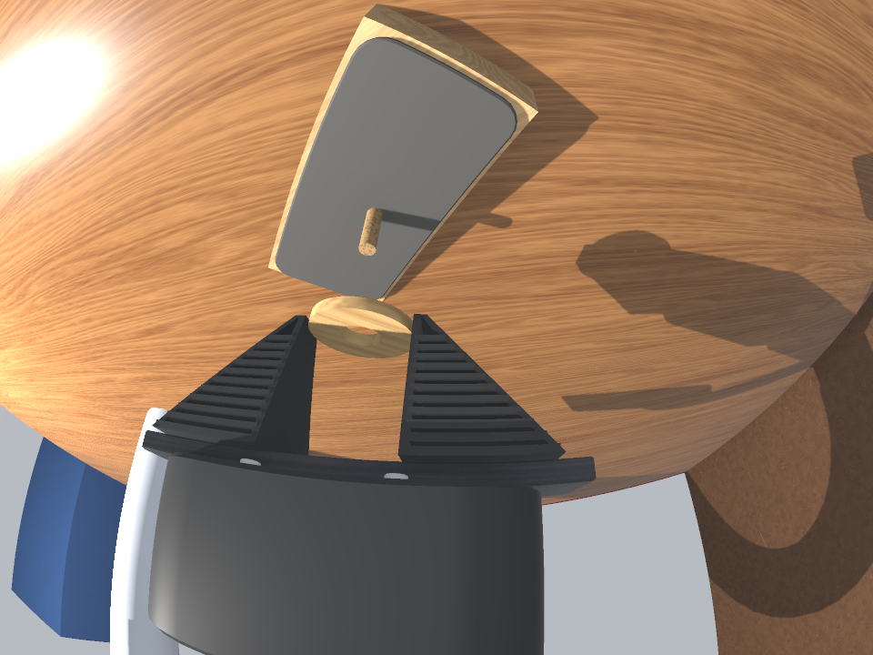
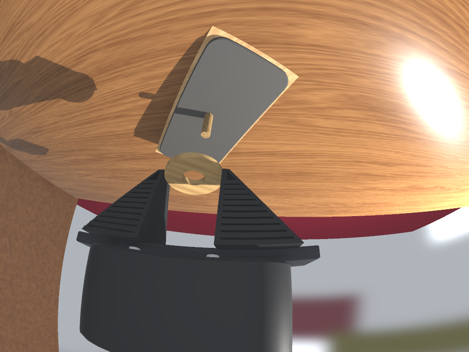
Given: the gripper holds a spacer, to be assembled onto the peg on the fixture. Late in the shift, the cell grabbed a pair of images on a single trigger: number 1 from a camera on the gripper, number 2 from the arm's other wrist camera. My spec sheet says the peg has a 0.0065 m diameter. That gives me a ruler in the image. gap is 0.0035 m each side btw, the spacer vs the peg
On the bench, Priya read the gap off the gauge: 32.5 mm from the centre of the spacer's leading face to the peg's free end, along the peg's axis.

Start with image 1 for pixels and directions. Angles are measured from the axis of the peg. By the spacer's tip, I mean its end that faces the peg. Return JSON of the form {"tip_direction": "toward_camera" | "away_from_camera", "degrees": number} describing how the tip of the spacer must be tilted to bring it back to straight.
{"tip_direction": "away_from_camera", "degrees": 6}
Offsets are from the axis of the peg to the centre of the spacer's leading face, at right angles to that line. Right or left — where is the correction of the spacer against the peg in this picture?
Left
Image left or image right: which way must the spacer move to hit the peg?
Image left
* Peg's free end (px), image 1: (367, 249)
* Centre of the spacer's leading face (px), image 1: (363, 324)
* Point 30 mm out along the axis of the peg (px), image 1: (354, 315)
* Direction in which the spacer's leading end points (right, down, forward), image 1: [0.08, -0.88, 0.47]
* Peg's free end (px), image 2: (205, 135)
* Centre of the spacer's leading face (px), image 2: (194, 172)
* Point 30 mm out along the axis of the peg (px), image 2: (199, 170)
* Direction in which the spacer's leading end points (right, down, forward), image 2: [-0.04, -0.78, 0.62]
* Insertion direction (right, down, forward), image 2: [0.02, -0.83, 0.56]
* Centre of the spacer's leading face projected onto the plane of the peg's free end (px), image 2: (201, 133)
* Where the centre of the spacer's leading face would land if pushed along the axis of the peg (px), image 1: (375, 251)
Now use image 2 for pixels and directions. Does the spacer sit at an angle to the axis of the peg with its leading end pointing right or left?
Left
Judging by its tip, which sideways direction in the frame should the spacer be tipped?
Right
